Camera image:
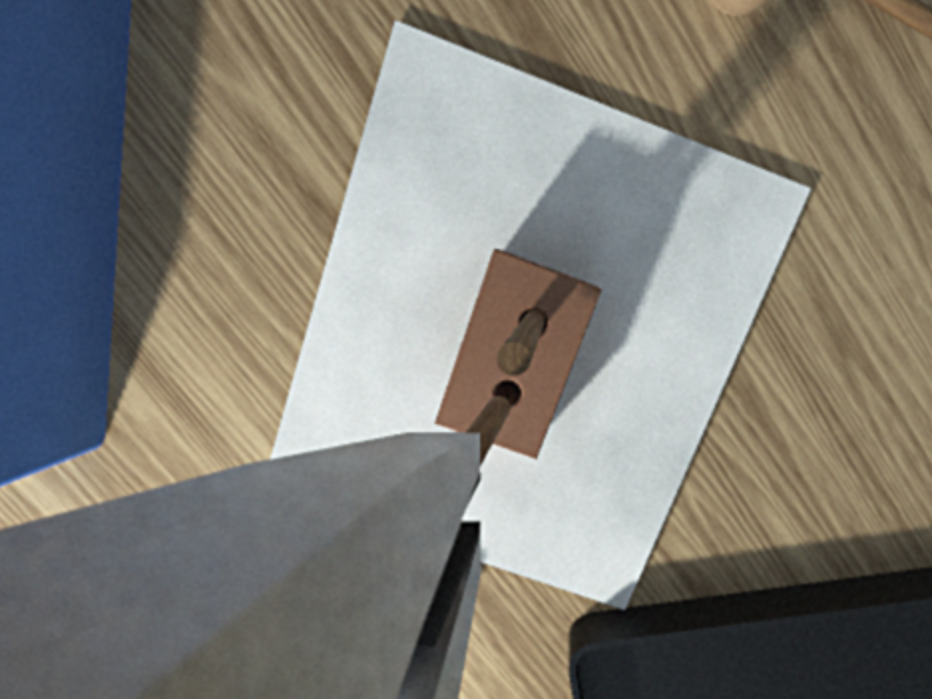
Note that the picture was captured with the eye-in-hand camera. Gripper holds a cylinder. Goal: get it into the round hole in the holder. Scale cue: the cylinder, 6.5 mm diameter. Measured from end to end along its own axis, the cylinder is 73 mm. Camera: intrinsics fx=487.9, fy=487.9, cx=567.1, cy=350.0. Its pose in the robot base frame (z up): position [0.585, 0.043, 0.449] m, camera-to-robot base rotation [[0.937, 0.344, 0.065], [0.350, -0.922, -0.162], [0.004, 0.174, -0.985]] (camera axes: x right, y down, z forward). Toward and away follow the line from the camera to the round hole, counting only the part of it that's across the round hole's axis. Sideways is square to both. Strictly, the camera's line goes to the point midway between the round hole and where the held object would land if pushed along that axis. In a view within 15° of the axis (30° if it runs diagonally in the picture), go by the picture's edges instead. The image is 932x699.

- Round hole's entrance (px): (507, 393)
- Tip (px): (498, 407)
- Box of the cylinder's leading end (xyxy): [487, 396, 510, 419]
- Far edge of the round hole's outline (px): (502, 405)
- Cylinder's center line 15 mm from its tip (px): (489, 422)
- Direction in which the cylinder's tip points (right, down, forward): [0.02, -0.13, 0.99]
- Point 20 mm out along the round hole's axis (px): (499, 412)
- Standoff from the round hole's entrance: 18.2 mm
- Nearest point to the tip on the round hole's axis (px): (500, 410)
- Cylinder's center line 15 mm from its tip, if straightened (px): (490, 425)
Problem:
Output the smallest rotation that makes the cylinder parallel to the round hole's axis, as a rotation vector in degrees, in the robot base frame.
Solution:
[2, 2, 0]
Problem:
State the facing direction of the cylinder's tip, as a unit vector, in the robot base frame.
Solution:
[0.04, -0.03, -1.00]
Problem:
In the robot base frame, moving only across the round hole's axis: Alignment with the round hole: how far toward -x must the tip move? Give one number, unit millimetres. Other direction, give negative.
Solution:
-0.6
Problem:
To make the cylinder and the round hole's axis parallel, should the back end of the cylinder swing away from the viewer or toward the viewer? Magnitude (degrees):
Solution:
2° away
